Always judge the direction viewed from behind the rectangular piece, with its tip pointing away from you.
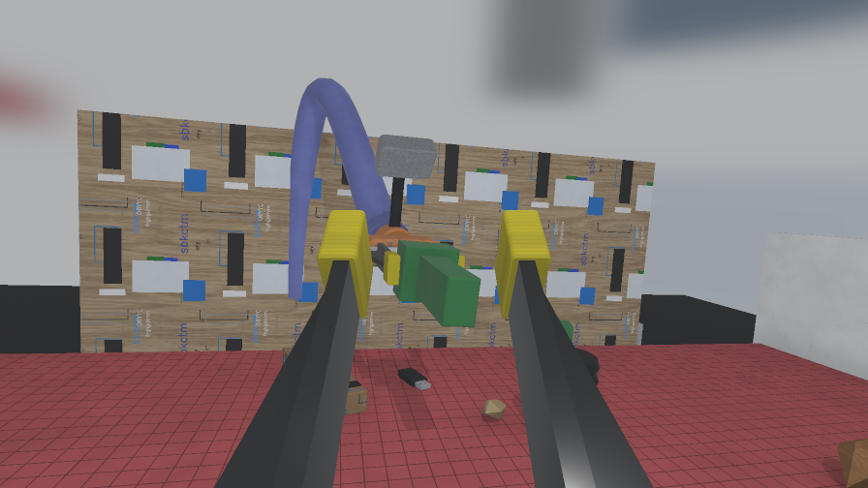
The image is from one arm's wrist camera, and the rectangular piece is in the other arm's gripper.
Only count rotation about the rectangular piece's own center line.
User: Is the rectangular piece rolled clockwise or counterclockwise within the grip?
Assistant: counterclockwise
